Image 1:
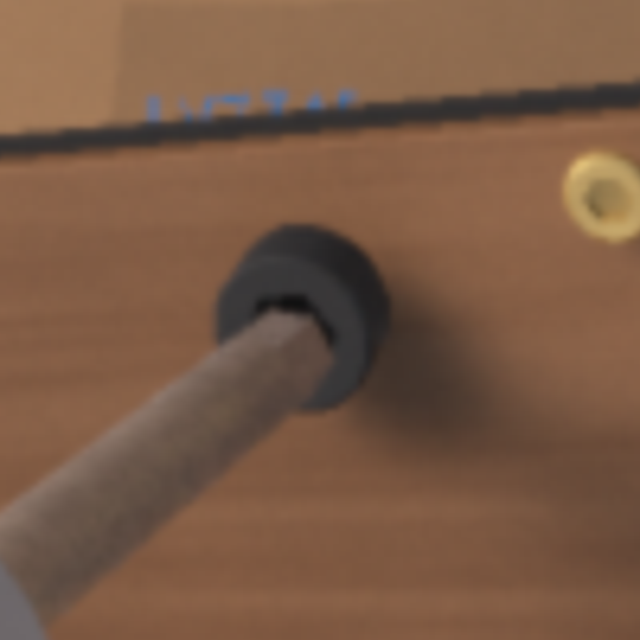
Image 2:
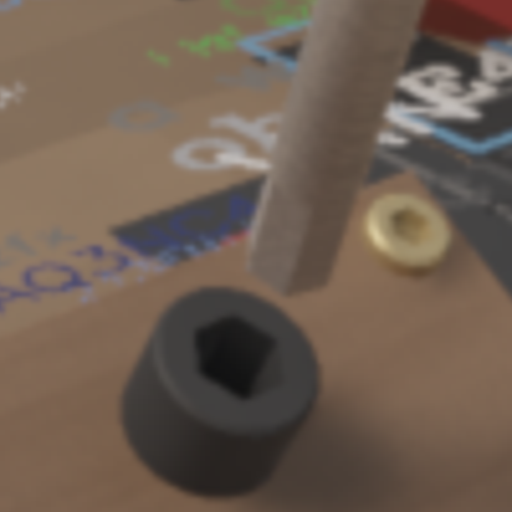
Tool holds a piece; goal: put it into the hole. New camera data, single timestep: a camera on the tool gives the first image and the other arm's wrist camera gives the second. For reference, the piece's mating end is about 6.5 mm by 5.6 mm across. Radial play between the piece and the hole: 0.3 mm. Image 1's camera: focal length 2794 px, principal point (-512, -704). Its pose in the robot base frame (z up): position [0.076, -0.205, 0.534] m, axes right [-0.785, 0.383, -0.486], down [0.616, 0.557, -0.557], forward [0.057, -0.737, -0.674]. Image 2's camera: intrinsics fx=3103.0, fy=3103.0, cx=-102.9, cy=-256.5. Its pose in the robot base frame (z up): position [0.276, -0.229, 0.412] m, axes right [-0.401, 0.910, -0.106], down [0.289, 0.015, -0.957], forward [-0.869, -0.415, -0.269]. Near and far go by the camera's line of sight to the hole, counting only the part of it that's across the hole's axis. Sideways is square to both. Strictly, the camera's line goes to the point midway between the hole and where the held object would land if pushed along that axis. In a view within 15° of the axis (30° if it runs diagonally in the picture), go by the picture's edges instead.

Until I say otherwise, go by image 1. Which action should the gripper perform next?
Tilt the piece's rear end 7 degrees right, pivoting on its tip. Roll it 12 degrees counterclockwise, as seen from its rear end. Move the piece 1 mm left and 3 mm away from the camera. Then push it straight in.
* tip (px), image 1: (293, 351)
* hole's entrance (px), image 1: (290, 336)
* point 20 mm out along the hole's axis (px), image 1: (234, 429)
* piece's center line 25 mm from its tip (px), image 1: (183, 439)
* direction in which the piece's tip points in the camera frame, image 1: [0.54, 0.07, 0.84]
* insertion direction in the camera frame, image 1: [0.46, -0.01, 0.89]
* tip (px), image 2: (287, 263)
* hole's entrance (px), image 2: (238, 357)
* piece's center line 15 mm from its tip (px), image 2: (331, 123)
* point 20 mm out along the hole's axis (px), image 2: (330, 190)
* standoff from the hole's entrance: 8 mm
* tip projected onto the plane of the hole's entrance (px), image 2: (250, 329)
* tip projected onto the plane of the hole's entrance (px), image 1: (314, 315)
